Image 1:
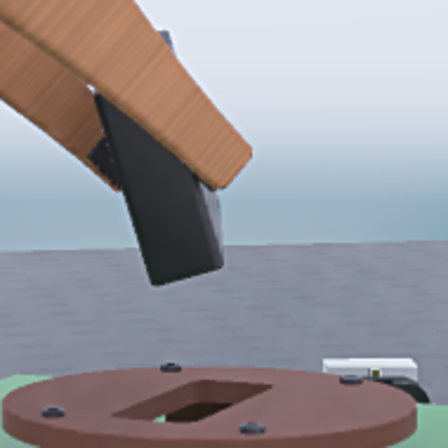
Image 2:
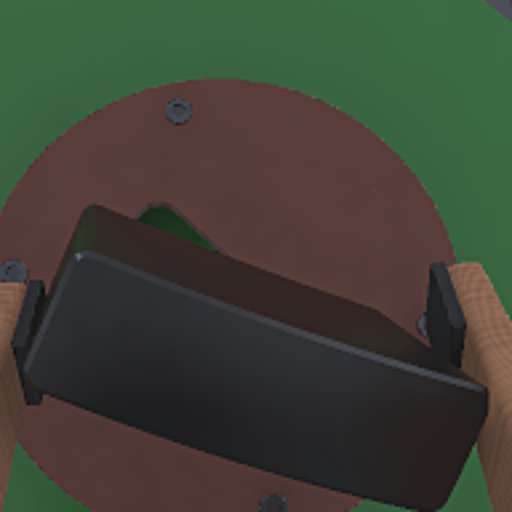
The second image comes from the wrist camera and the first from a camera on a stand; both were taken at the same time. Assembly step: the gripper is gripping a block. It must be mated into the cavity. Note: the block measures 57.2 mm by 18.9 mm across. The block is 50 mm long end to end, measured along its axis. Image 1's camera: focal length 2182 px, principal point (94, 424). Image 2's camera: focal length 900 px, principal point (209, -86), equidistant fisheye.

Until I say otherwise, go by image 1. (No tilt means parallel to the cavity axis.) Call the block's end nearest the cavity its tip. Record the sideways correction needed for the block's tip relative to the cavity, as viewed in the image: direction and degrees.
Left, 16.3°
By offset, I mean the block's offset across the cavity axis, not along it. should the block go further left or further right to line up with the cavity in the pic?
further right
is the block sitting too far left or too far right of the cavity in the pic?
too far left
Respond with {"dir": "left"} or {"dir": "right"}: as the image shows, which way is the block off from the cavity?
{"dir": "left"}
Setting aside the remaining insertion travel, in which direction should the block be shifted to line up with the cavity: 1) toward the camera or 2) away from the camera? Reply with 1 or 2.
1
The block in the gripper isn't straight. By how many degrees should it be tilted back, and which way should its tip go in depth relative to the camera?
10.3°, tip toward the camera
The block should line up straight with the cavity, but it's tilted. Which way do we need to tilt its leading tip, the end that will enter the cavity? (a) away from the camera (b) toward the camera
b
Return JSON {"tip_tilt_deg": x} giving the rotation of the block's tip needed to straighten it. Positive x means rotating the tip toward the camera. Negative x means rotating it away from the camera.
{"tip_tilt_deg": 10.3}
